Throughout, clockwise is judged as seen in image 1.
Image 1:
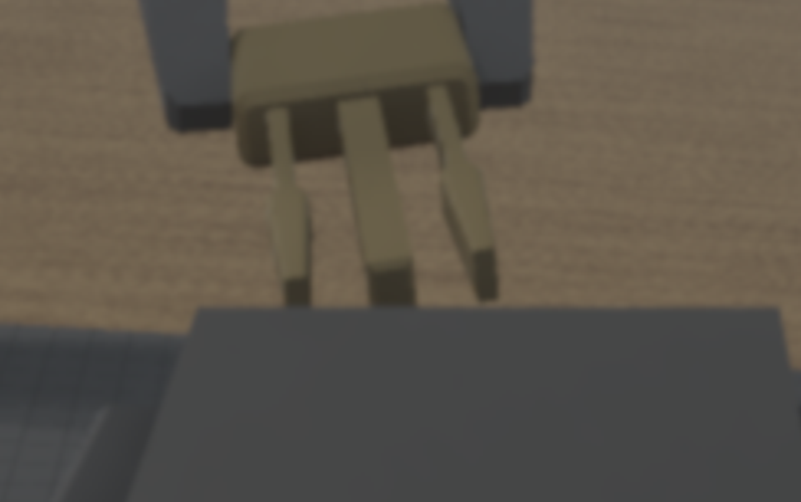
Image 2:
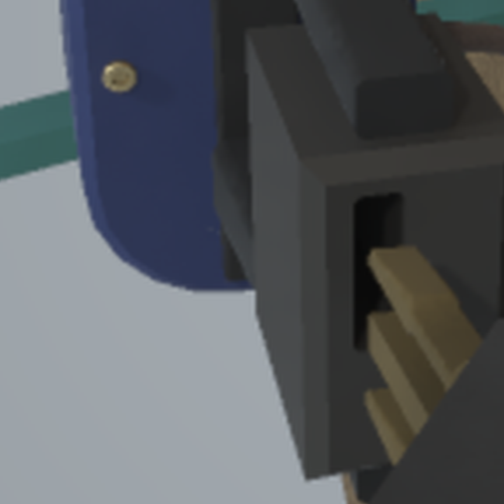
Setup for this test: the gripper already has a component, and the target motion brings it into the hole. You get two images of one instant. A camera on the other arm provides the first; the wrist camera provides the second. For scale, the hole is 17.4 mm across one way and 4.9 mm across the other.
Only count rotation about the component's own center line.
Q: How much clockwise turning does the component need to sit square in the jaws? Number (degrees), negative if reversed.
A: 3.9
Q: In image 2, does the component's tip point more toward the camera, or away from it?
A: away
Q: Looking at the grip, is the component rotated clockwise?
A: no
